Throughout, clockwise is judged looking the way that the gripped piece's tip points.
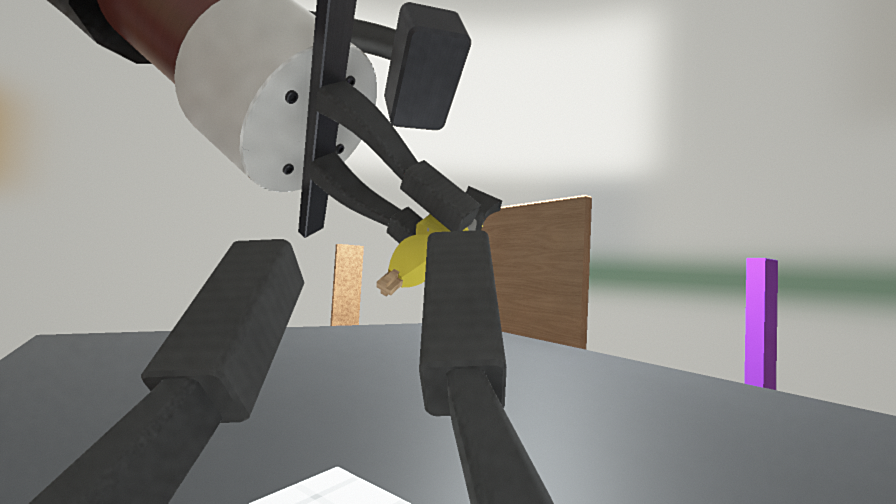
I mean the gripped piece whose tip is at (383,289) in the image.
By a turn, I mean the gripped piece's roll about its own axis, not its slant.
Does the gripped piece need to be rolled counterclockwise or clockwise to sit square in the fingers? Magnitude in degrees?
14° counterclockwise
